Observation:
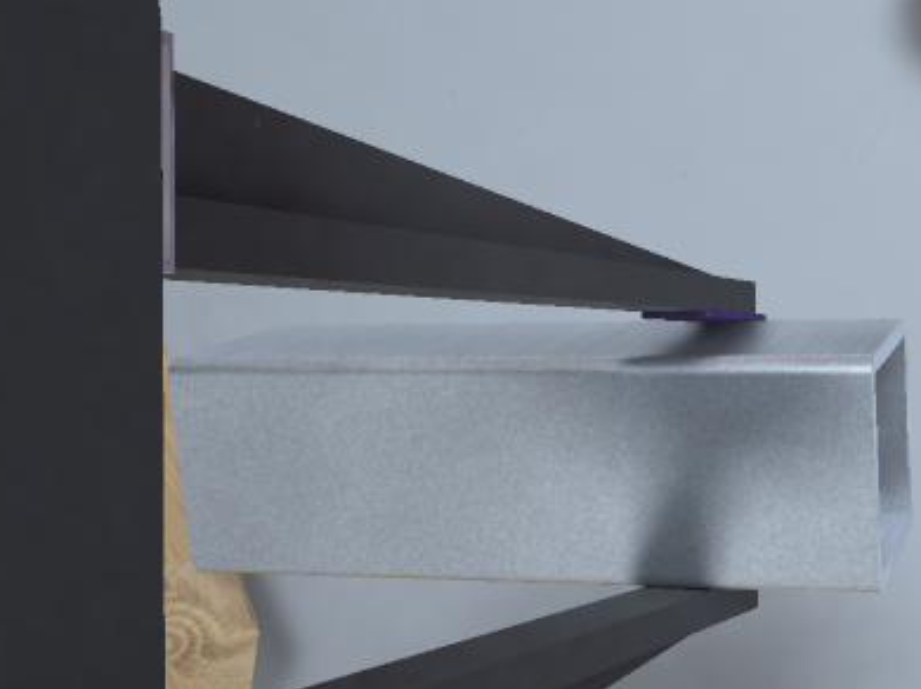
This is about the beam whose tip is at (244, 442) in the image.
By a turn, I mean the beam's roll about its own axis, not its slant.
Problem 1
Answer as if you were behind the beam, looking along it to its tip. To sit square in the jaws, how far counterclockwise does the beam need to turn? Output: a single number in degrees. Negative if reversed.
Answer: -11

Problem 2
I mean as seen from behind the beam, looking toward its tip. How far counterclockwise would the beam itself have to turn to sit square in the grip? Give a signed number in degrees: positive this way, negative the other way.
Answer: -11
